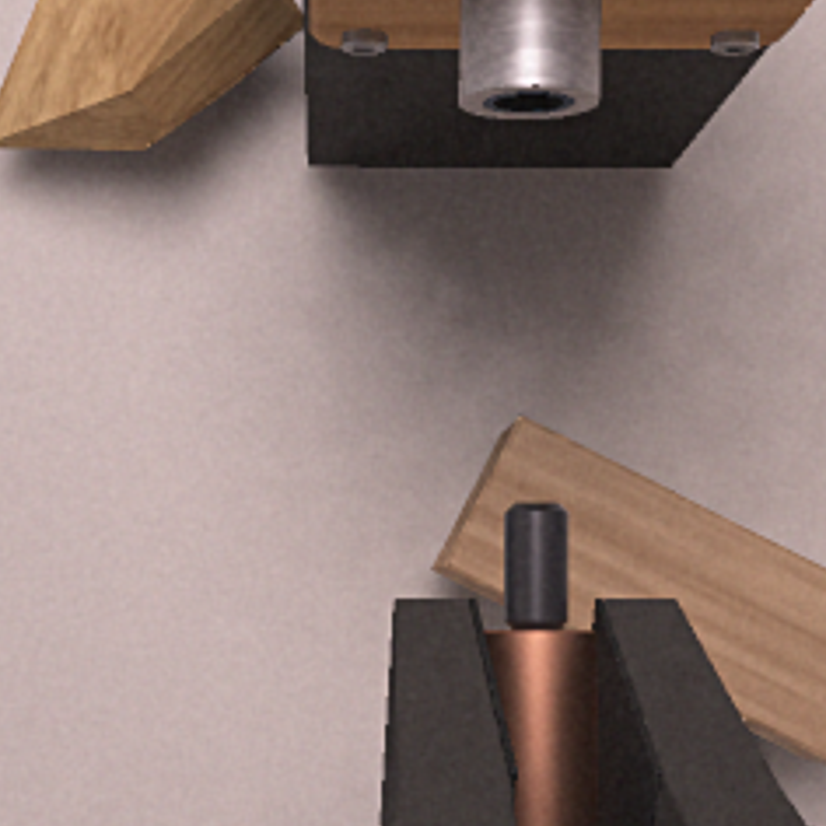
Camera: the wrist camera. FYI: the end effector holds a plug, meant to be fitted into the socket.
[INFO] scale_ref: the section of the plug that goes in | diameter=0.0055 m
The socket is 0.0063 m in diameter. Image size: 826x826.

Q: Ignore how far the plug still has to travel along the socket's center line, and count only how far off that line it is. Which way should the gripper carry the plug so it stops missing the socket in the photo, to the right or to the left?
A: It should carry it to the left.
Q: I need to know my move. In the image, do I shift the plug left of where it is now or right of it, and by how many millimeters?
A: Left of it, 1.4 mm
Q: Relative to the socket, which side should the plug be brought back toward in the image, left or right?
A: Left
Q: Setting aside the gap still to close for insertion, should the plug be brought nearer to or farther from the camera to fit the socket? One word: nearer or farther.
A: farther
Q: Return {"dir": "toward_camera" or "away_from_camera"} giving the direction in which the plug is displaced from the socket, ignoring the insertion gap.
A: {"dir": "toward_camera"}
